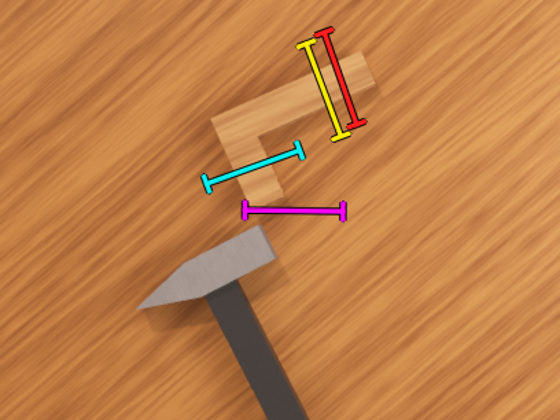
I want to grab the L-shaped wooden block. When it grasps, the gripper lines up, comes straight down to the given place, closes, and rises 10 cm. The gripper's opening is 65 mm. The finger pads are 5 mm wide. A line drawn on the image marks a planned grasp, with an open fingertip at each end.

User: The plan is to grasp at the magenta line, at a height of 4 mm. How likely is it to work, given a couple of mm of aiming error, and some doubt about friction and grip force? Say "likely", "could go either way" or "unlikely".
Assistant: unlikely
